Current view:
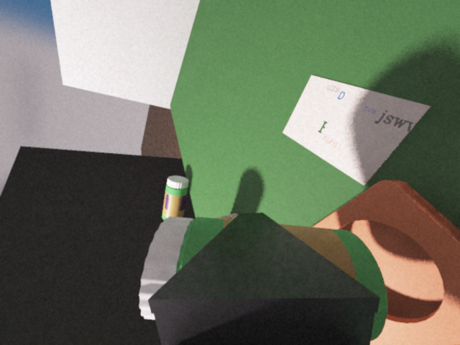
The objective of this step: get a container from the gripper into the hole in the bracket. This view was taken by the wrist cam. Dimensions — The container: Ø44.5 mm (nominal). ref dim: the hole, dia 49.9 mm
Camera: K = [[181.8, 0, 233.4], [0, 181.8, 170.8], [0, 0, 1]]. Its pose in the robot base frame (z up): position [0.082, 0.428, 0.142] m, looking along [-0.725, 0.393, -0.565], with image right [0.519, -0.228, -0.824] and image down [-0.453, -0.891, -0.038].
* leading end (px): (351, 278)
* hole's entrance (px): (374, 267)
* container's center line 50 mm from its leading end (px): (247, 269)
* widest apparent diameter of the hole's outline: 129 px
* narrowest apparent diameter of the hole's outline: 84 px
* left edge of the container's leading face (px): (329, 262)
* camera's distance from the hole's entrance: 13.6 cm
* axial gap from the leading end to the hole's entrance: 23 mm
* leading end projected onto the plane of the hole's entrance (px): (371, 266)
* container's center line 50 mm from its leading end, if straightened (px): (281, 324)

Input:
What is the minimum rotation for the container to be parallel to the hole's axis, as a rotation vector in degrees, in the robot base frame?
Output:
[19, 29, 0]

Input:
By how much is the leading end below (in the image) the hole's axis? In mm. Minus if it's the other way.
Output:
0

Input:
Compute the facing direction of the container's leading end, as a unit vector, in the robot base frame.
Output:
[0.47, -0.31, -0.83]

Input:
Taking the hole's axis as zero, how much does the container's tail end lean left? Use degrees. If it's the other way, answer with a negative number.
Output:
34

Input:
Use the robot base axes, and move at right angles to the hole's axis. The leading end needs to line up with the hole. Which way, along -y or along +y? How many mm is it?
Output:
-y, 1 mm

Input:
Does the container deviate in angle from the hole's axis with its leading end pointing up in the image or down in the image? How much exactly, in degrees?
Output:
down, 5 degrees
